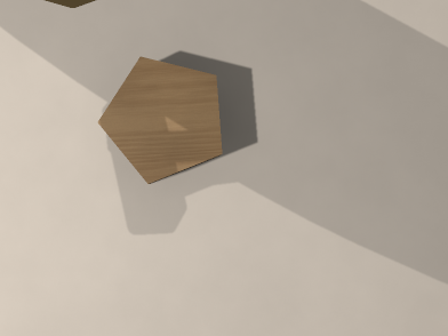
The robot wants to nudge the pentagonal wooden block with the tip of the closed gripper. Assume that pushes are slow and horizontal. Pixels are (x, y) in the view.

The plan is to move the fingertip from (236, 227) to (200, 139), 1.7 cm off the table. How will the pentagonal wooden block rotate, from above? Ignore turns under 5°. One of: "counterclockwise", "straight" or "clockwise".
counterclockwise
